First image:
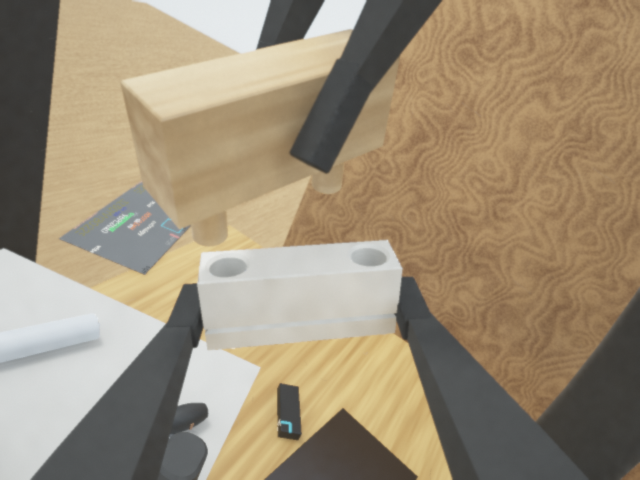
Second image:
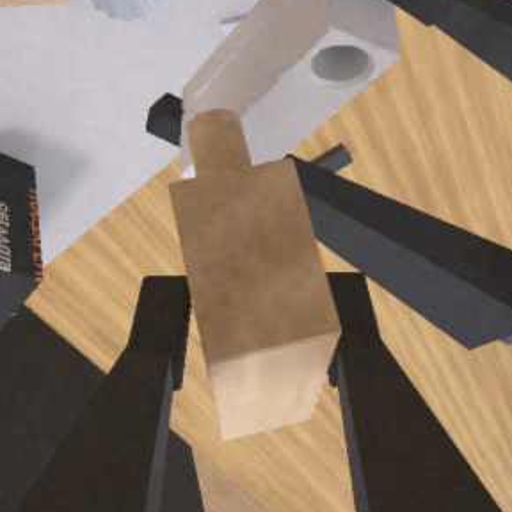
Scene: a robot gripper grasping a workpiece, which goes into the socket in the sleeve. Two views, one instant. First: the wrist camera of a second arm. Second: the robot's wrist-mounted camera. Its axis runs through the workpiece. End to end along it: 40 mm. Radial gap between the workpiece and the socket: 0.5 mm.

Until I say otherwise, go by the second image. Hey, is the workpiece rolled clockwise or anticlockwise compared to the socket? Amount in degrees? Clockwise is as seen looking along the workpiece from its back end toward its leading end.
Anticlockwise, 31.3°

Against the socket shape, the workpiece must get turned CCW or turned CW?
CW

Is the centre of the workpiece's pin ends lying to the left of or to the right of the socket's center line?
Left

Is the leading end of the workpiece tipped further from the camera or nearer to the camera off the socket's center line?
Nearer

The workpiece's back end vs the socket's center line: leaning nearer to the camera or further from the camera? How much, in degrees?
Further, 5.0°

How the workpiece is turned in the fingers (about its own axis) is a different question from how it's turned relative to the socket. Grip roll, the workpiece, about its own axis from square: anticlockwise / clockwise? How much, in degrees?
Clockwise, 0.6°

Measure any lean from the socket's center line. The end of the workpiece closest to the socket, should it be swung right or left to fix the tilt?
It should be swung right.
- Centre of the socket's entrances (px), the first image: [299, 259]
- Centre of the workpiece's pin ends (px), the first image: [272, 209]
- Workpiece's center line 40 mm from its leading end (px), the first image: [274, 65]
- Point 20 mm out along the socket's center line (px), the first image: [298, 191]
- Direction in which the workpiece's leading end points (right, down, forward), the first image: [-0.08, 0.72, 0.68]
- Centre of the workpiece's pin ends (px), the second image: [216, 174]
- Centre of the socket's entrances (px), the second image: [279, 123]
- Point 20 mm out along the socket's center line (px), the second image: [282, 220]
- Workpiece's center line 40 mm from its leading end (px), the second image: [270, 398]
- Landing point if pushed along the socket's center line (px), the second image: [217, 125]
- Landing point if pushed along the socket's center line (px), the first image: [274, 242]

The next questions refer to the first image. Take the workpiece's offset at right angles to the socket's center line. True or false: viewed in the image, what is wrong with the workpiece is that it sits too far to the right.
False

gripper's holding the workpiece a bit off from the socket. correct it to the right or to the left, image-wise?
to the right
